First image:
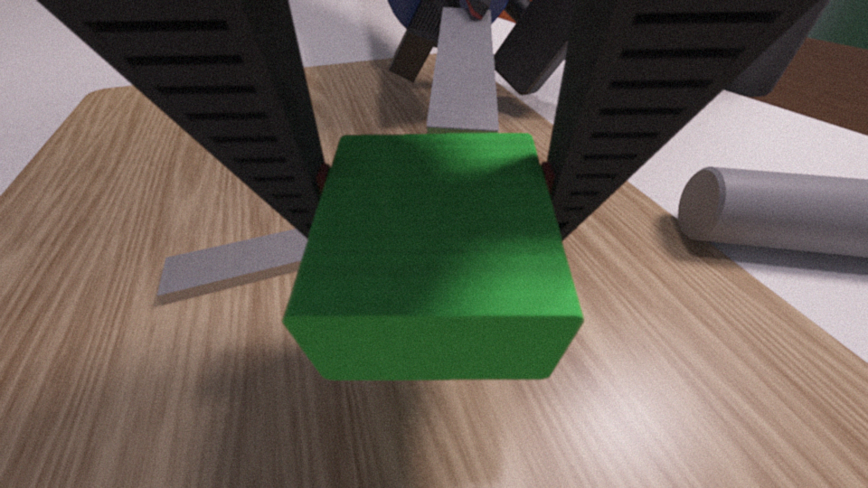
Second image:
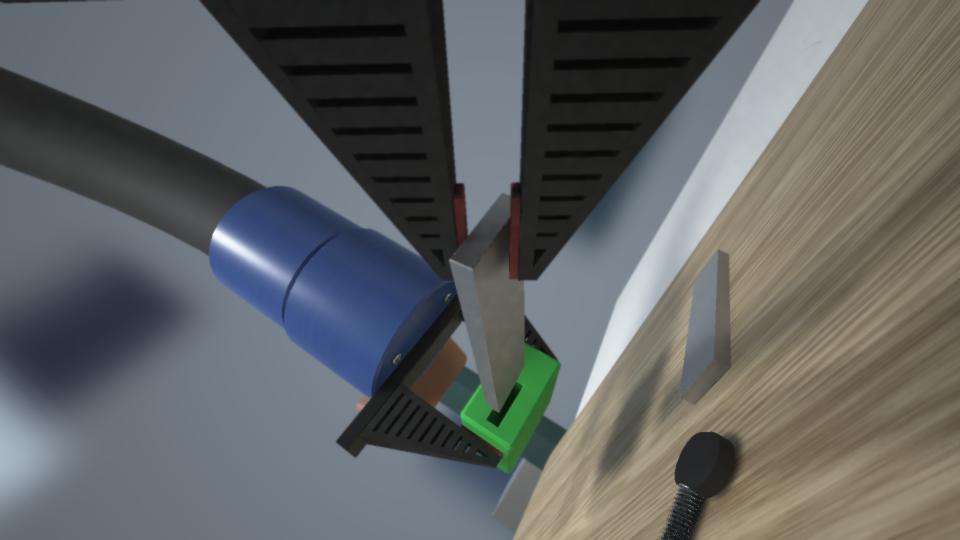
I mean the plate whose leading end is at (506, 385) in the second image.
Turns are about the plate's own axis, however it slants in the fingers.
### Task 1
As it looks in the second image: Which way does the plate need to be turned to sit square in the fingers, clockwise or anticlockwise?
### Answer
anticlockwise
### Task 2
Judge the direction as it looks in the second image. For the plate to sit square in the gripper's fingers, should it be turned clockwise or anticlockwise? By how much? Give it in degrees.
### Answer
29.7 degrees anticlockwise
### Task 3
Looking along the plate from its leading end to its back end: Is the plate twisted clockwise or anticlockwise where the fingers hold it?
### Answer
anticlockwise
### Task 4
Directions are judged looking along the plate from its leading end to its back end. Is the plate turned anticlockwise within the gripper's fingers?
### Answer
yes
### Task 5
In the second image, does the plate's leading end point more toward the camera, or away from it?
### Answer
away
